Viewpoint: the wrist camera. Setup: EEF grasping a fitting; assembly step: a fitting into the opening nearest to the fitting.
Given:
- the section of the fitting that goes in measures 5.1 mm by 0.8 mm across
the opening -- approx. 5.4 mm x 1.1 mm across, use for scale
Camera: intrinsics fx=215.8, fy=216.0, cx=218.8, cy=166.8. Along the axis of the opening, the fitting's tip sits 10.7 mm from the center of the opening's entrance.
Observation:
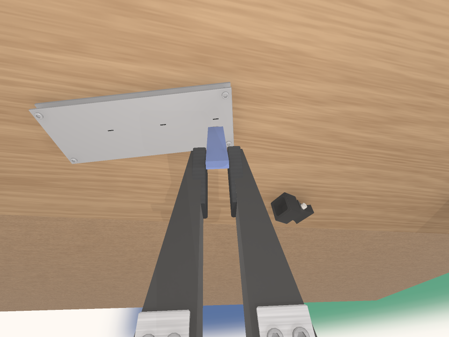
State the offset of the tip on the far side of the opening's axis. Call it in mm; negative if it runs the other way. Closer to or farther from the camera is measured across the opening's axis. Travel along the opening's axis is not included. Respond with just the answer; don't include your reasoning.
1

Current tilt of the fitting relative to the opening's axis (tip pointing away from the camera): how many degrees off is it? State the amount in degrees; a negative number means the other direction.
20.3

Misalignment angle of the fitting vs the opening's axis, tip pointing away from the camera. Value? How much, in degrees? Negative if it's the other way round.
20.3

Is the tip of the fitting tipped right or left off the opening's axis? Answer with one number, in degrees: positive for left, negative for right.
-0.7

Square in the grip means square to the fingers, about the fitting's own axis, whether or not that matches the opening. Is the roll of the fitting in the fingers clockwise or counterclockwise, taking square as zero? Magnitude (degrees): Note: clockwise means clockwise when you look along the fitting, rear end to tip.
Unclear from this view: probably between 18.0° clockwise and 30.0° counterclockwise. A closer look or another angle would help.

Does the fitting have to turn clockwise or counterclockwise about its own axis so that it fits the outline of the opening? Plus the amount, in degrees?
Hard to tell from this view: probably between 6.0° clockwise and 43.0° counterclockwise. A closer look or another angle would help.
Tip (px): (215, 126)
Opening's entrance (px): (215, 119)
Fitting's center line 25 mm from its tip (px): (215, 135)
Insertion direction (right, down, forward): [-0.07, -0.71, 0.70]
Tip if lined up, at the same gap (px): (216, 125)
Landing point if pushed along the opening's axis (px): (214, 119)
